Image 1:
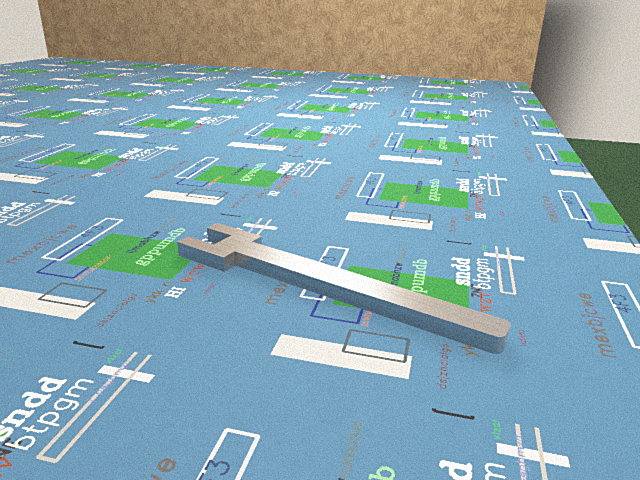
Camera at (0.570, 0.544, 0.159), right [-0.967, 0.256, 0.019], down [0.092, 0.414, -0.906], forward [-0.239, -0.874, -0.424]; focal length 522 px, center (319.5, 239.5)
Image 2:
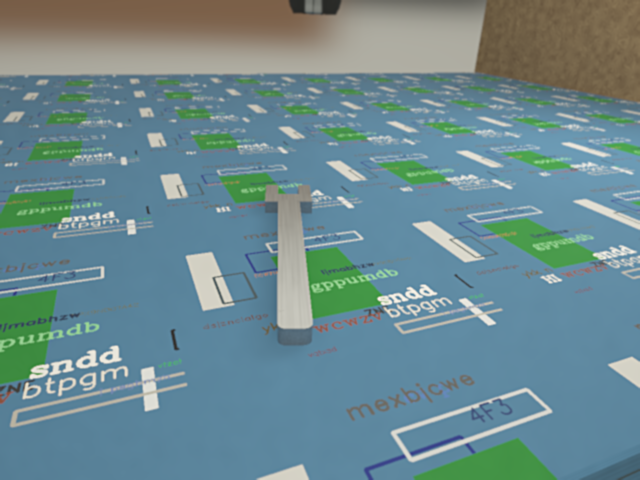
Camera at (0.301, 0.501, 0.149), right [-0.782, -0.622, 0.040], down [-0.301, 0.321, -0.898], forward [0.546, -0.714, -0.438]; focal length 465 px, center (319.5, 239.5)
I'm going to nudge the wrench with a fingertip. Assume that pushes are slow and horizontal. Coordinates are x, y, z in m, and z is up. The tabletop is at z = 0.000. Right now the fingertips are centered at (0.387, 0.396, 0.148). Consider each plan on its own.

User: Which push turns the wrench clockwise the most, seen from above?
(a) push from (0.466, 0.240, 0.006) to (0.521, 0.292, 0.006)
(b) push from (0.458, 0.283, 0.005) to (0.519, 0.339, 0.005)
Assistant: (b)

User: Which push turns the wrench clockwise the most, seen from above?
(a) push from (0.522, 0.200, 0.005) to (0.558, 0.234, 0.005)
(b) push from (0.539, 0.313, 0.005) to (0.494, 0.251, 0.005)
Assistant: (b)

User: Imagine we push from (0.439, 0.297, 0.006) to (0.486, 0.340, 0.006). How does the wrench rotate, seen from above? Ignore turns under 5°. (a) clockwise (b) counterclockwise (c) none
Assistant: a

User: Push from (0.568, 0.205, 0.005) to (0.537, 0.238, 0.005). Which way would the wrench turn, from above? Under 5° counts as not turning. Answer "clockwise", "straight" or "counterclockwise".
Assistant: straight

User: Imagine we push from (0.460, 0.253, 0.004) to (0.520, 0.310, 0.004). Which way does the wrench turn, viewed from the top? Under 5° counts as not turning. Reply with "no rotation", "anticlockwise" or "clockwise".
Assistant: clockwise

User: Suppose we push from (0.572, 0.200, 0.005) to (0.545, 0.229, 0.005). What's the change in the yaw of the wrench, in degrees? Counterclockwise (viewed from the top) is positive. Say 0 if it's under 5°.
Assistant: 0

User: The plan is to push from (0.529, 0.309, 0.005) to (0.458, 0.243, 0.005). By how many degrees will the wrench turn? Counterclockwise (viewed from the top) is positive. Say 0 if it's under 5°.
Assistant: 29

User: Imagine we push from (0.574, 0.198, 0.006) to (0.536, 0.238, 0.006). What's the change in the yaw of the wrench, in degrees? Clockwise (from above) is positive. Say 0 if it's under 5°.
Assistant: 0

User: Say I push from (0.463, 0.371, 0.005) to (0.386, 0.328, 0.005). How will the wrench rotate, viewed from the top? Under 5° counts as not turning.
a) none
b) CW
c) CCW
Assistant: c

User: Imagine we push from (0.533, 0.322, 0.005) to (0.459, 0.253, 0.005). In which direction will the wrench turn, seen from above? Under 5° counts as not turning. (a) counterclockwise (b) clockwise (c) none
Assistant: a

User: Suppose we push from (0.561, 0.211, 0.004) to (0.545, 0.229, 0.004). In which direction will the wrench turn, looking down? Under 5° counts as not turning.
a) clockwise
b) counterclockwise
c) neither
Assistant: c
